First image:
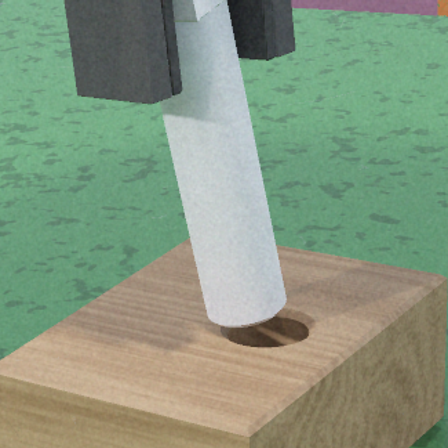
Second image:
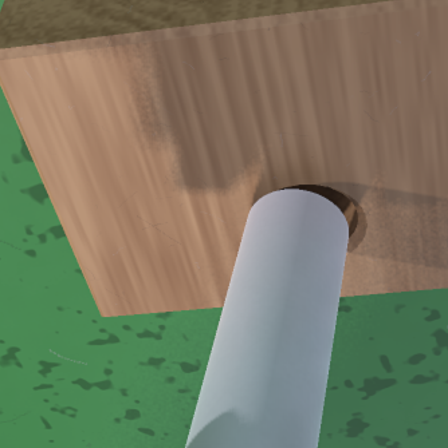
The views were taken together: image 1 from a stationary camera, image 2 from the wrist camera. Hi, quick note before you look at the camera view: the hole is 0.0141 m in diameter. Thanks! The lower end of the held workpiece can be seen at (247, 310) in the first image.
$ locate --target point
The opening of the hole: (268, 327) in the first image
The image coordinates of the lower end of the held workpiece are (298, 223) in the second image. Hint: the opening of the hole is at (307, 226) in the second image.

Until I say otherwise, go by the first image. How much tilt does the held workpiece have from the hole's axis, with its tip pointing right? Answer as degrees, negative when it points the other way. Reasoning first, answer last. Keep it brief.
Tip at (247, 310)
50 mm back along its center line: (190, 39)
If it were straight, that would be at (239, 27)
The difference has a component of 49.6 px left
At about 6.26 px/mm, that's 49.6 / 6.26 = 7.9 mm
Its back end leans asin(7.9 / 50) = 9° that way, so its tip points right
Answer: 9
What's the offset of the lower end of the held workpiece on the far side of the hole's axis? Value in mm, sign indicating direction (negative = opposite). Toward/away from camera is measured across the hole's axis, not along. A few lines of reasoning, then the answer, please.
The first image: tip at (247, 310), hole at (268, 327)
The second image: tip at (298, 223), hole at (307, 226)
Let g be the gap along the axis, d the offset away from the first image's camera, and s the offset to the right in the first image
s ≈ -3.4 mm
In the first image it looks 3.0 mm out along the axis: 0.91 g + 0.42 d = 3.0
In the second image it looks -1.2 mm across the axis (right is positive): 0.78 d + 0.63 s = -1.2
Solving: g = 2.7 mm, d = 1.2 mm
Answer: 1.2
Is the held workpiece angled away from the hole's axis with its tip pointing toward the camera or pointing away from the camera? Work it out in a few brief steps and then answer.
If it were straight, the held workpiece would be seen about 66° from end-on
It's seen about 63° from end-on
Its back end leans 66 - 63 = 3° toward the camera, so its tip points away from the camera
Answer: away
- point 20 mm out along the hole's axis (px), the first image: (265, 219)
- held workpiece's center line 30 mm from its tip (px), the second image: (261, 400)
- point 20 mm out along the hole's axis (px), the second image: (309, 343)
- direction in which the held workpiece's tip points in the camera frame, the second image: [0.17, -0.59, 0.79]
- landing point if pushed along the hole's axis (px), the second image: (298, 209)
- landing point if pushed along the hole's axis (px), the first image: (248, 325)
